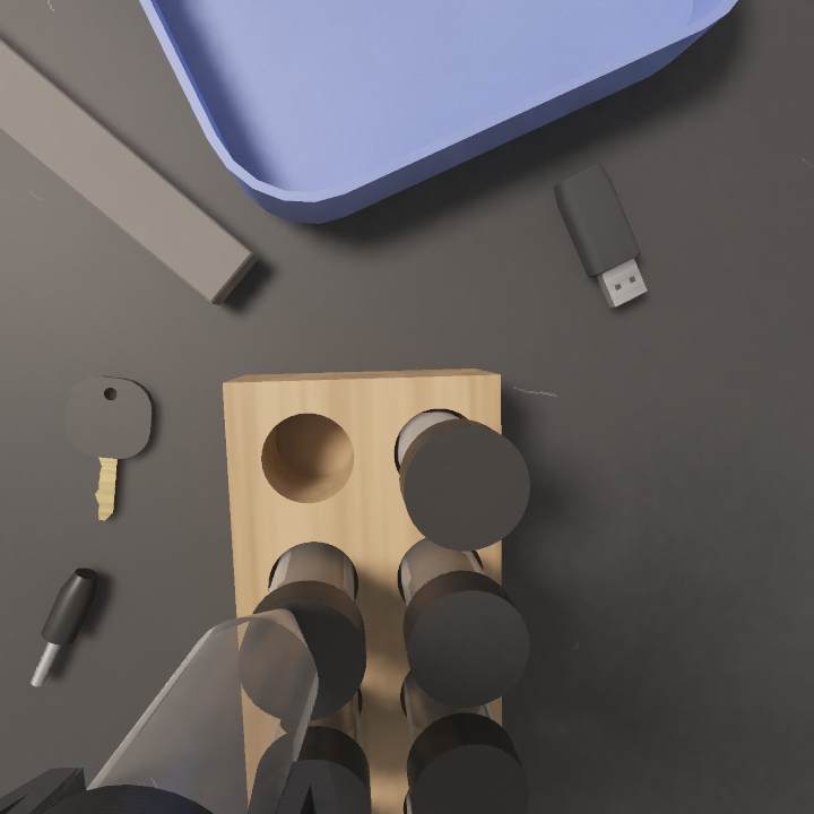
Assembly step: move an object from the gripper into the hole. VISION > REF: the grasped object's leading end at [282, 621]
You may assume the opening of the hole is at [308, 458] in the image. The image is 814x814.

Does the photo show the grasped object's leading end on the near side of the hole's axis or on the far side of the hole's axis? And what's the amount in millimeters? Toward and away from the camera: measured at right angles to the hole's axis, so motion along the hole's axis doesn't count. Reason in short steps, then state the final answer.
Tip at [282, 621], hole at [308, 458]
Gap along the axis ≈ 42.0 mm
Pushed straight in, it lands at [299, 547]
Its miss has a component of 88.7 px to the far side
Scale that way ≈ 3.58 px/mm
Offset = 88.7 / 3.58 = 24.8 mm
Answer: far side, 24.8 mm

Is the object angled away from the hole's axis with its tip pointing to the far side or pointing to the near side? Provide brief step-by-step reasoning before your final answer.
Tip at [282, 621]
30 mm back along its center line: [232, 718]
If it were straight, that would be at [259, 717]
The difference has a component of 7.1 px to the far side
At about 6.23 px/mm, that's 7.1 / 6.23 = 1.1 mm
Its tail end leans asin(1.1 / 30) = 2° that way, so its tip points to the near side
Answer: near side

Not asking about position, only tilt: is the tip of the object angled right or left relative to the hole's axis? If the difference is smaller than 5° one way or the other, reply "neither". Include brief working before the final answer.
Tip at [282, 621]
30 mm back along its center line: [232, 718]
If it were straight, that would be at [259, 717]
The difference has a component of 25.7 px left
At about 6.66 px/mm, that's 25.7 / 6.66 = 3.9 mm
Its tail end leans asin(3.9 / 30) = 7° that way, so its tip points right
Answer: right

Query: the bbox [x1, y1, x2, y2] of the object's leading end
[268, 608, 295, 634]

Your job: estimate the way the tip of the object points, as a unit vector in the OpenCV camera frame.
[0.03, -0.12, 0.99]

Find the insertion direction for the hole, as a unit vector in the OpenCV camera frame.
[-0.10, -0.12, 0.99]

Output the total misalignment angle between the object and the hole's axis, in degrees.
8°
